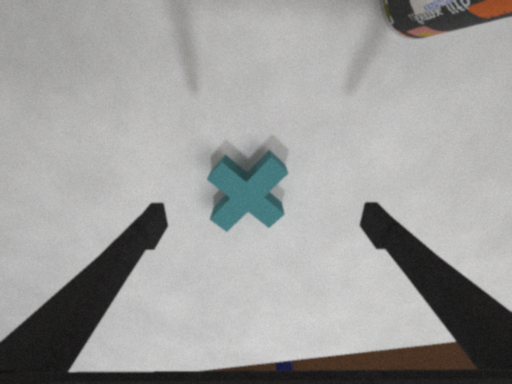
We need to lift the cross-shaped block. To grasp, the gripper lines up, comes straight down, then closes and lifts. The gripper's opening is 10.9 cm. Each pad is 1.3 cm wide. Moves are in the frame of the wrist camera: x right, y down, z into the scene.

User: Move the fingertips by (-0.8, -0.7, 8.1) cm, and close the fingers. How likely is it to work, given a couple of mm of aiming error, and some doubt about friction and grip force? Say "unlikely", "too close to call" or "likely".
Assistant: too close to call

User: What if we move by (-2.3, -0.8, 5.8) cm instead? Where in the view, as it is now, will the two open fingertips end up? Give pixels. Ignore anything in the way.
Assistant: (165, 197) and (300, 197)

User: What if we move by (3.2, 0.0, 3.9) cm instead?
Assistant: (231, 209) and (380, 209)

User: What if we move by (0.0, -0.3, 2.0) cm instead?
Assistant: (178, 206) and (347, 206)

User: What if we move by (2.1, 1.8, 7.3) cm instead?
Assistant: (222, 227) and (347, 226)
